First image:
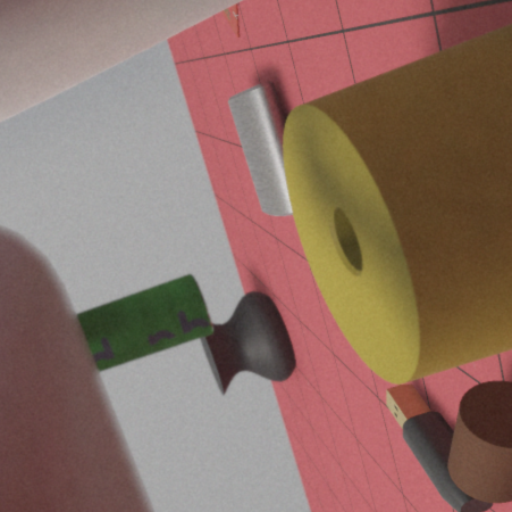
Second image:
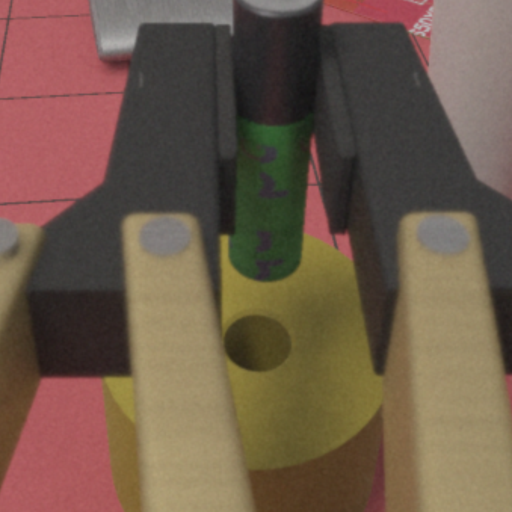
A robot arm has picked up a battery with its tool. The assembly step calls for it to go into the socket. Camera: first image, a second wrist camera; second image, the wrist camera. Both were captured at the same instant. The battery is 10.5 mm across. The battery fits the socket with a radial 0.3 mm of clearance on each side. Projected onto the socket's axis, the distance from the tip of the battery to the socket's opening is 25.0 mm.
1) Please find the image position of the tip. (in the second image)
(264,255)
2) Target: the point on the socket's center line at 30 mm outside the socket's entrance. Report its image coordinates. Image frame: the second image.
(264,205)
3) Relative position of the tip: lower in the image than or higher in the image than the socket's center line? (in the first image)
lower
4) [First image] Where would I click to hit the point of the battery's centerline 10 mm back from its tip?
(144,323)
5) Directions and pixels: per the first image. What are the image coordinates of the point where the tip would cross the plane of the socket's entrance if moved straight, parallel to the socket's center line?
(357,249)
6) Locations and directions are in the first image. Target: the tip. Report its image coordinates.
(203,303)
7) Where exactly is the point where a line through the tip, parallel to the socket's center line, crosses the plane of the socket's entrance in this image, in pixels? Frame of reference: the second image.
(258,365)
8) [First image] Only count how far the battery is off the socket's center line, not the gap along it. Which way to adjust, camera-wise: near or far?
Far.
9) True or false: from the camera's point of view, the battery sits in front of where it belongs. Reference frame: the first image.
True
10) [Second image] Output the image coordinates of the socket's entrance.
(257,339)
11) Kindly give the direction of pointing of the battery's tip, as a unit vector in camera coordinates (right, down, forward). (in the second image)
[0.00, 0.83, 0.56]
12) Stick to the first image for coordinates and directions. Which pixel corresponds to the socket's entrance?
(344,240)
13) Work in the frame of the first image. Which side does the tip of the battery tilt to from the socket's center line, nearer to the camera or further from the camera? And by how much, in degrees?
0°
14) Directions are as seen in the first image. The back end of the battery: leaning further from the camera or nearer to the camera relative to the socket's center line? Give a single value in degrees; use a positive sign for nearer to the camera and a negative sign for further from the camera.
0
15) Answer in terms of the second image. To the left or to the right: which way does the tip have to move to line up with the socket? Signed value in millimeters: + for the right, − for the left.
-0.4
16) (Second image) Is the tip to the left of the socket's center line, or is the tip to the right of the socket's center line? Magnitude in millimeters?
0.4 mm right
